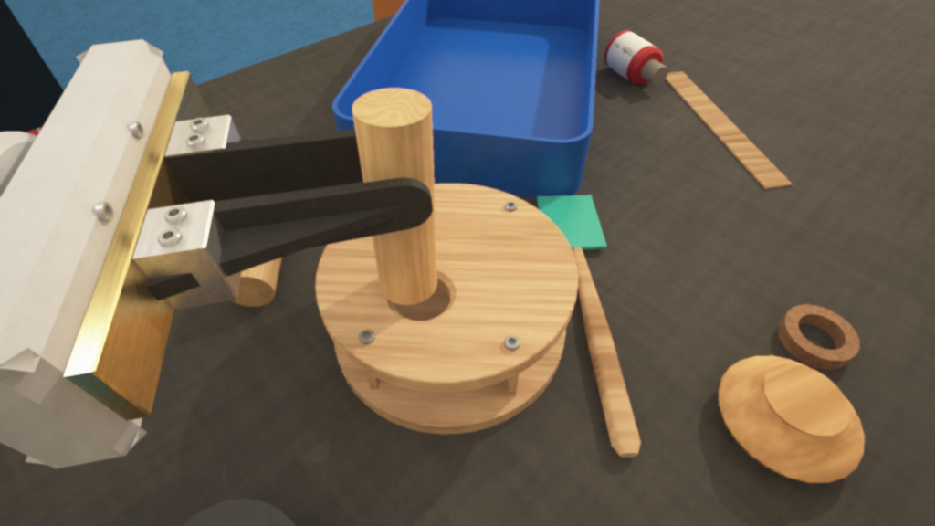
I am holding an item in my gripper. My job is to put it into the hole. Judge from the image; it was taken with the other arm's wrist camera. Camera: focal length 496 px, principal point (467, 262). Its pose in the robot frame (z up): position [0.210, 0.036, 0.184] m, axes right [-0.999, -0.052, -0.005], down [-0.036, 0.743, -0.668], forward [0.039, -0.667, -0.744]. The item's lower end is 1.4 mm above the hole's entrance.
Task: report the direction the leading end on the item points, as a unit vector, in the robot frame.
[0.02, 0.05, -1.00]
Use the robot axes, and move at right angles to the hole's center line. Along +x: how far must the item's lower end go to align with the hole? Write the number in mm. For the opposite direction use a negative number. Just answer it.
-5.1
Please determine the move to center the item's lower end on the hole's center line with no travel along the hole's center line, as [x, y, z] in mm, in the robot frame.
[-5.1, 3.9, 0.0]
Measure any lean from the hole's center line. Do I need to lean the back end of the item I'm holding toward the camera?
Yes.
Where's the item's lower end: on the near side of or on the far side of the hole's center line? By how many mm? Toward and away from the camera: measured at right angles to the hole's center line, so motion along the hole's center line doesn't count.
far side, 4.9 mm
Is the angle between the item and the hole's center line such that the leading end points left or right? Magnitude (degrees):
left, 2 deg
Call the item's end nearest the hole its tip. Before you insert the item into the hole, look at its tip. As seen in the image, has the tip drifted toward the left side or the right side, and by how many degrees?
The left side, 2 degrees
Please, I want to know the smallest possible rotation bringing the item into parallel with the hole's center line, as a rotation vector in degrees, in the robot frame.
[-3, 1, 0]
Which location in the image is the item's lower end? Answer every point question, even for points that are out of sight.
(408, 282)
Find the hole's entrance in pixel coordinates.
(421, 293)
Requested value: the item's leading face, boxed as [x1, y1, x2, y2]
[380, 262, 437, 304]
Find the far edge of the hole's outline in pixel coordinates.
(418, 272)
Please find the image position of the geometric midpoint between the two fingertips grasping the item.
(425, 172)
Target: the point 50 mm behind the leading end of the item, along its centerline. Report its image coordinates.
(398, 170)
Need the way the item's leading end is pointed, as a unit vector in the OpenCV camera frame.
[-0.02, 0.70, 0.71]
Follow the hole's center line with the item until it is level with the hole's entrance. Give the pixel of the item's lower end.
(409, 285)
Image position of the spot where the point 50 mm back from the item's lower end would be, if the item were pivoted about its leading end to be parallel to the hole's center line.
(393, 175)
